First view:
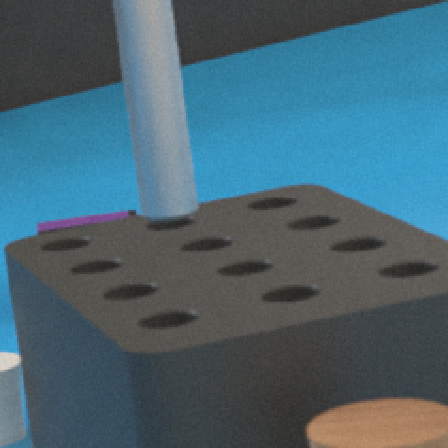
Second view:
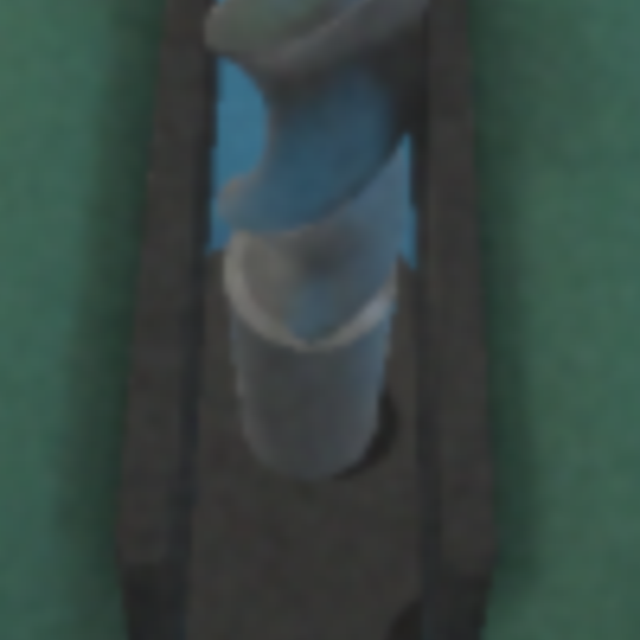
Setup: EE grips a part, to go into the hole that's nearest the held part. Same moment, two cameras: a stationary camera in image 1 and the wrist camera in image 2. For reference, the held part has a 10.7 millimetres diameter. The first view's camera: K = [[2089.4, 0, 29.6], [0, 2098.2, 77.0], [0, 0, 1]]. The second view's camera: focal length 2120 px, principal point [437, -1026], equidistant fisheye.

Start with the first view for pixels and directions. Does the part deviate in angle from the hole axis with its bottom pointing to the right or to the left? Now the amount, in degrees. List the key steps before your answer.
Bottom at [170, 216]
30 mm back along its center line: [149, 59]
If it were straight, that would be at [149, 59]
The difference has a component of 0.0 px to the left
At about 5.4 px/mm, that's 0.0 / 5.4 = 0.0 mm
Its tail end leans asin(0.0 / 30) = 0° that way
Final answer: 0 degrees

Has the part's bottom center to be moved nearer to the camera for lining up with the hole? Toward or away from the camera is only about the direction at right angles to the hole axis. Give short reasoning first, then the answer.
Bottom at [170, 216], hole at [167, 319]
Gap along the axis ≈ 18.5 mm
Pushed straight in, it lands at [183, 311]
Its miss has a component of 5.4 px further from the camera
Scale that way ≈ 1.45 px/mm
Offset = 5.4 / 1.45 = 3.7 mm
Final answer: yes
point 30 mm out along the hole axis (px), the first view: [147, 162]
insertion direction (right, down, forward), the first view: [0.14, 0.98, 0.15]
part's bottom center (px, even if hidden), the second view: [308, 421]
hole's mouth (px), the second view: [335, 419]
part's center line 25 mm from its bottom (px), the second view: [309, 355]
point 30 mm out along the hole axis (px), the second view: [340, 346]
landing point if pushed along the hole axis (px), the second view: [307, 460]
